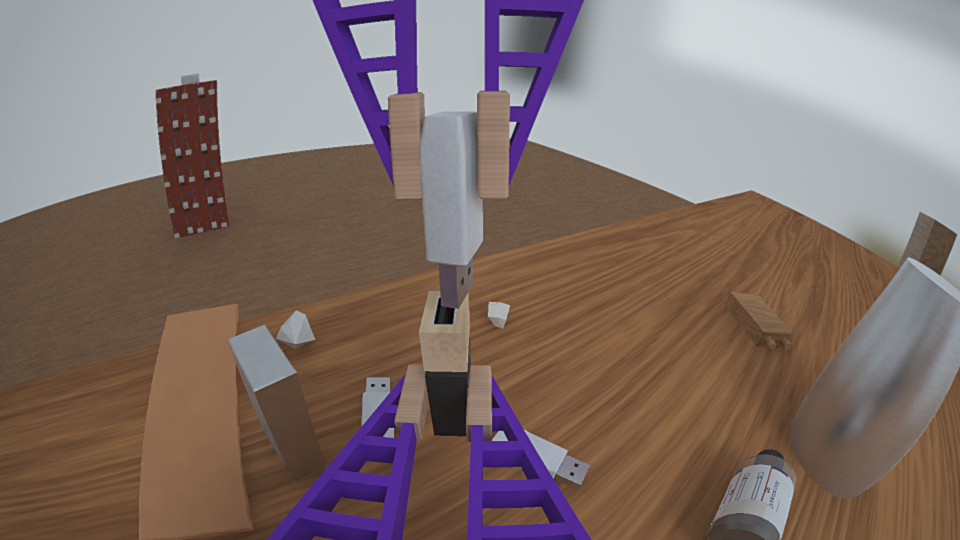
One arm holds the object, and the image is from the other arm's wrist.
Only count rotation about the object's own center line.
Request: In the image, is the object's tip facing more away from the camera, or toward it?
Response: away
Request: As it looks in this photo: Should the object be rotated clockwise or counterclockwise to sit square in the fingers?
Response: counterclockwise
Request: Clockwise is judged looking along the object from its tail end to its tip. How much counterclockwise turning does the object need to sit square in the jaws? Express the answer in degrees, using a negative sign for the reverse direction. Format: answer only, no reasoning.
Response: 15
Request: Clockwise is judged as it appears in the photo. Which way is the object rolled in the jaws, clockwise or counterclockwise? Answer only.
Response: clockwise
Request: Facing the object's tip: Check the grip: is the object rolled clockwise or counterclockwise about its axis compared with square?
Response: counterclockwise
